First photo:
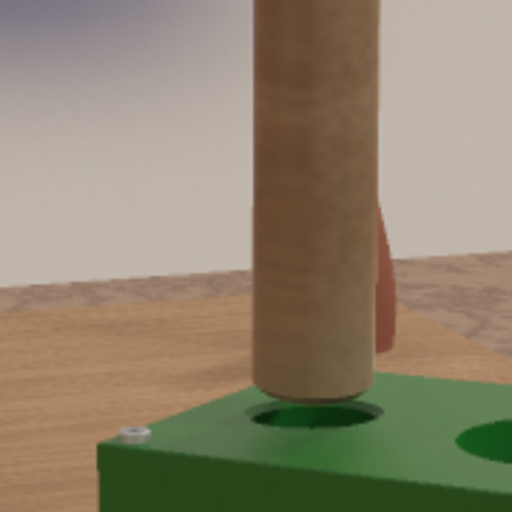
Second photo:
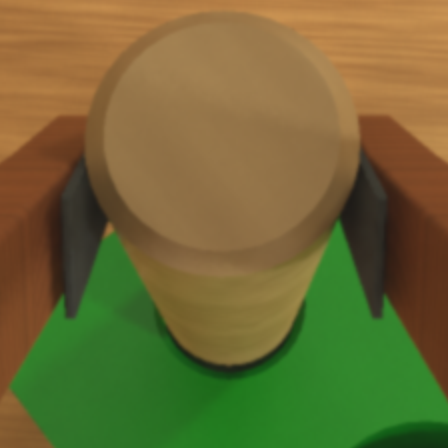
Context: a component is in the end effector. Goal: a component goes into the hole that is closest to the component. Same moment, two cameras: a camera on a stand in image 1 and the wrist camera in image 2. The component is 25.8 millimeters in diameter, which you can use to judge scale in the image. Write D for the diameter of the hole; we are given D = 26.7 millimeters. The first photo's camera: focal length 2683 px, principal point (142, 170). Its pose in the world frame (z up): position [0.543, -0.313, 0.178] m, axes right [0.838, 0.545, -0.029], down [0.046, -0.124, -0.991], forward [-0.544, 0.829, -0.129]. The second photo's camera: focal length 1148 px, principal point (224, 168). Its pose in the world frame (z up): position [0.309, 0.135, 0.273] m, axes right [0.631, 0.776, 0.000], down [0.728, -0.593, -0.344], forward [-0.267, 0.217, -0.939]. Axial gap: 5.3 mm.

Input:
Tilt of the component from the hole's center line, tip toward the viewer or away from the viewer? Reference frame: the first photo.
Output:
away

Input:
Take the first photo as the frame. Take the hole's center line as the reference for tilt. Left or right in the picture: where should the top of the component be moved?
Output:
Left

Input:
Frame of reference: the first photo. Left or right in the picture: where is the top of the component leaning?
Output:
Right
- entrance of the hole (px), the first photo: (313, 412)
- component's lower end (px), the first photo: (312, 388)
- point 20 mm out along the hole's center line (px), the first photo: (311, 319)
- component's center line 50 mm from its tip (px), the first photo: (315, 156)
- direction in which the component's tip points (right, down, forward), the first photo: [0.00, 0.97, 0.24]
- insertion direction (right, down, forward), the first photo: [0.03, 0.99, 0.13]
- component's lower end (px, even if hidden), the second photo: (229, 297)
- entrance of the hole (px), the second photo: (229, 303)
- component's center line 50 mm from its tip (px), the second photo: (227, 253)
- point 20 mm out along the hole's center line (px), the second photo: (230, 277)
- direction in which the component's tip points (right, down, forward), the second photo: [0.01, 0.24, 0.97]
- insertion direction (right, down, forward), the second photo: [0.00, 0.34, 0.94]
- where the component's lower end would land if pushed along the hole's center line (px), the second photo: (229, 303)
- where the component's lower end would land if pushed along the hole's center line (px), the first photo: (313, 412)
